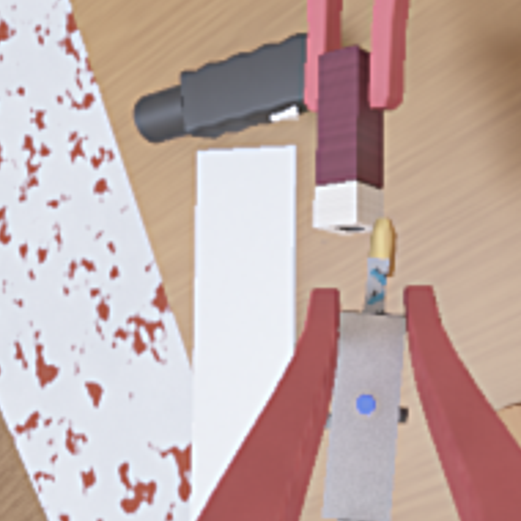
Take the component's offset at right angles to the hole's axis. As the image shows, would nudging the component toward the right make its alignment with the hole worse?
Yes
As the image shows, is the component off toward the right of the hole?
Yes
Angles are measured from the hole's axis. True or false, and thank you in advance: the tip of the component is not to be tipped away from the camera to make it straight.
False
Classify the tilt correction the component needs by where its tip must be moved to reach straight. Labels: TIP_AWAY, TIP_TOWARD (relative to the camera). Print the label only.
TIP_AWAY
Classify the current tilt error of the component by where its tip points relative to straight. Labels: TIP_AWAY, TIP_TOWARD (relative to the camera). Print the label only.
TIP_TOWARD
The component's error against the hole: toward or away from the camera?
Toward
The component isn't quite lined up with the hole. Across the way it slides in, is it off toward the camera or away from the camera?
toward
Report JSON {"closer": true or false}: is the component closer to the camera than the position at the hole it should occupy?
{"closer": true}
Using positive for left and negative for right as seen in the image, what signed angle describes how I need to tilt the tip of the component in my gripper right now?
5°
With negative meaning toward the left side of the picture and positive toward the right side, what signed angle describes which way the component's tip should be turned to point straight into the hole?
-5°
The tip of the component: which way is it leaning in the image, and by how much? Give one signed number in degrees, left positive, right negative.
-5°
